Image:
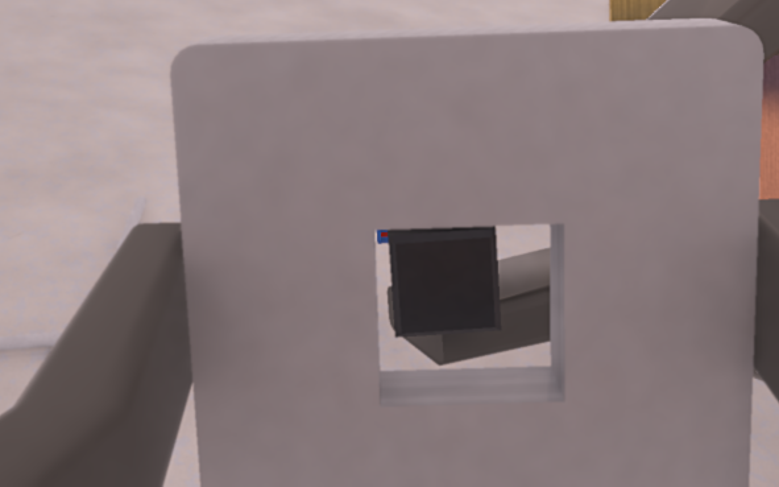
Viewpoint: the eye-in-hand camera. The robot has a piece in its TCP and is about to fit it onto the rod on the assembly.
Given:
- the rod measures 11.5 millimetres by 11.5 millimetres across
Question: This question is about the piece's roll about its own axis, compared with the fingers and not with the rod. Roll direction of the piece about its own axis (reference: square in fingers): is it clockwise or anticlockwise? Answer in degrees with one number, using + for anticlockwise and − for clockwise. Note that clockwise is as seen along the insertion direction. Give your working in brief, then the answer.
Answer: Across its leading end, its midline runs from (203, 295) to (726, 279)
Square in the fingers, that would run from (203, 295) to (726, 279)
So it's rolled about 0°
=> 0
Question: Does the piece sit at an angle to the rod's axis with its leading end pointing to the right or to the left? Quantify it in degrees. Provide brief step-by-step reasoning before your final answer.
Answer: Leading end at (463, 287)
10 mm back along its center line: (473, 332)
If it were straight, that would be at (475, 332)
The difference has a component of 1.3 px to the left
At about 11.95 px/mm, that's 1.3 / 11.95 = 0.1 mm
Its back end leans asin(0.1 / 10) = 1° that way, so its leading end points to the right
=> 1 degree right
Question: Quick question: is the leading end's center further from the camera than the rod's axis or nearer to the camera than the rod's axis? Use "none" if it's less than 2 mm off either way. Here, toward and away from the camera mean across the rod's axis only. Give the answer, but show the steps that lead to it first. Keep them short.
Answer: Leading end at (463, 287), rod at (445, 285)
Gap along the axis ≈ 10.4 mm
Pushed straight on, it lands at (453, 250)
Its miss has a component of 32.9 px nearer to the camera
Scale that way ≈ 9.03 px/mm
Offset = 32.9 / 9.03 = 3.6 mm
=> Nearer
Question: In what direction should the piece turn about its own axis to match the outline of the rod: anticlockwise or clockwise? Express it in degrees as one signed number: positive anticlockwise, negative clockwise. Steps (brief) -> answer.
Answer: Across its leading end, its midline runs from (203, 295) to (726, 279)
Matched to the rod, that would run from (204, 304) to (726, 270)
So it's rolled about 2° clockwise
=> +2
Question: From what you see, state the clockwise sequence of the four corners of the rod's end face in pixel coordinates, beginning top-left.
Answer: (395, 243), (490, 237), (495, 327), (401, 333)
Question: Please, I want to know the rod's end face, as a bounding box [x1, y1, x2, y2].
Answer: [395, 237, 495, 333]
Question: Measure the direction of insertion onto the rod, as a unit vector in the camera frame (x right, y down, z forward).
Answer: [0.00, -0.17, 0.99]
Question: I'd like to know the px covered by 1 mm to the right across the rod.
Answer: 9.4
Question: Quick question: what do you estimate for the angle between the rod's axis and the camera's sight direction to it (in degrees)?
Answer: 22
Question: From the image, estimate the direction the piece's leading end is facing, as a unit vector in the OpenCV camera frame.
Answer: [0.01, -0.17, 0.99]
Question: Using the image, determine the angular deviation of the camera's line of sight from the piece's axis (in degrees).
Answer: 22
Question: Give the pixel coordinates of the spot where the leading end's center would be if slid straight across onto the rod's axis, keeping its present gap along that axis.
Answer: (454, 326)
